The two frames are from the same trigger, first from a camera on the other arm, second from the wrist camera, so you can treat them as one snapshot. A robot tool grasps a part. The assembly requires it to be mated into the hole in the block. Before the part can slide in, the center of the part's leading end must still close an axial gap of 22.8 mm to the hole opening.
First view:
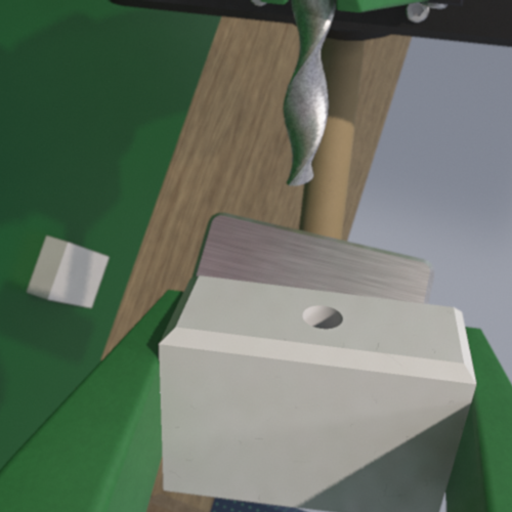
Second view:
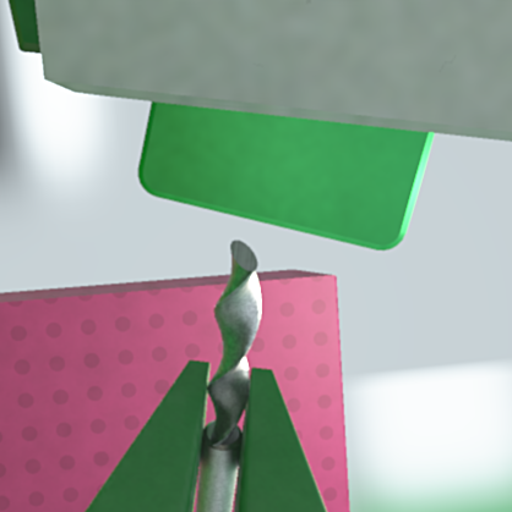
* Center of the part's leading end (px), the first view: (300, 179)
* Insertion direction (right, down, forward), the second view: [0.08, -0.71, -0.70]
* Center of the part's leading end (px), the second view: (243, 255)
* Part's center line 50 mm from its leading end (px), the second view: (215, 498)
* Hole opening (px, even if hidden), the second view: (319, 79)
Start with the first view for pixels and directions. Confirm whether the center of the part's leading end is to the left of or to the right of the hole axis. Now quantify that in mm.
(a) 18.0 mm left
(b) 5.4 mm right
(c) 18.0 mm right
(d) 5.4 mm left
d
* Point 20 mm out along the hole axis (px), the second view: (293, 248)
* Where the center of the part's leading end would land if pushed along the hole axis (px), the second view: (263, 66)
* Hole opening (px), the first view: (322, 317)
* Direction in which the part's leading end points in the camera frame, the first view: [-0.08, 0.85, 0.52]
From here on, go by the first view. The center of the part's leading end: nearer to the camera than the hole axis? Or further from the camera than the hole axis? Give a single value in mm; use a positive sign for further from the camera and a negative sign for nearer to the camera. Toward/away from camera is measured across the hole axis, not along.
-1.1
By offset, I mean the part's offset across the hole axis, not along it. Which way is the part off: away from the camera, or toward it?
toward
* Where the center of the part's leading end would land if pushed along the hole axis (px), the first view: (287, 317)
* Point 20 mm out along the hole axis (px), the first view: (337, 198)
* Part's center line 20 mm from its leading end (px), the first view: (311, 23)
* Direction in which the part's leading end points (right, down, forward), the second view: [0.09, -0.71, -0.70]
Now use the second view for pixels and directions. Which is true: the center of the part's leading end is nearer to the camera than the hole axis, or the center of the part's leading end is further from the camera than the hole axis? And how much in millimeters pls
Further, 1.2 mm
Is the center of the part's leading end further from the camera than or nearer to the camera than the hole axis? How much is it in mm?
Further, 1.2 mm
